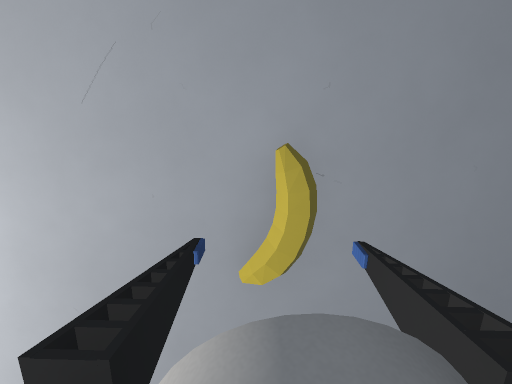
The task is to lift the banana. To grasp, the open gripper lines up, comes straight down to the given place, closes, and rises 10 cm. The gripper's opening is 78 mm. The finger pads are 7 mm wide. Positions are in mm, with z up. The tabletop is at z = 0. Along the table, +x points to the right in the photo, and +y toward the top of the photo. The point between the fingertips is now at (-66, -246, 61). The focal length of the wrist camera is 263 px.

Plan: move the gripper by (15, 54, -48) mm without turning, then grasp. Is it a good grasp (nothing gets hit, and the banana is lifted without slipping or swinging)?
No.
